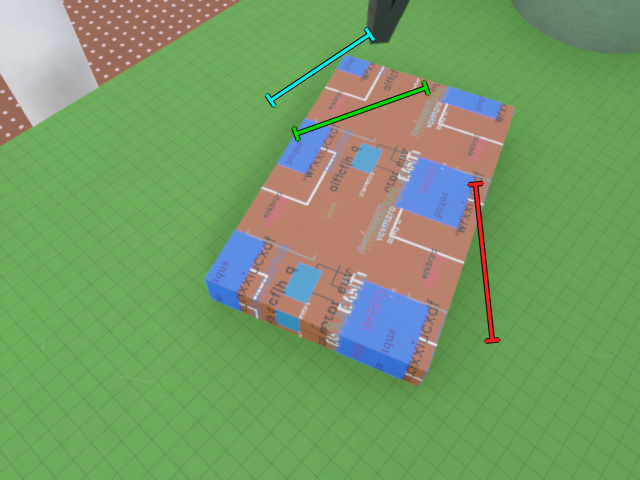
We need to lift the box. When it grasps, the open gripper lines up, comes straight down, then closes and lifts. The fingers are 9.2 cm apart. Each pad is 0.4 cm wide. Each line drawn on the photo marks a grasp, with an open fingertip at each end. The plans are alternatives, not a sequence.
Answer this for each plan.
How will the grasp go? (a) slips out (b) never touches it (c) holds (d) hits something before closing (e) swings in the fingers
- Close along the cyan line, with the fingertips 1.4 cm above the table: b
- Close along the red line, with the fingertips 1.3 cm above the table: d
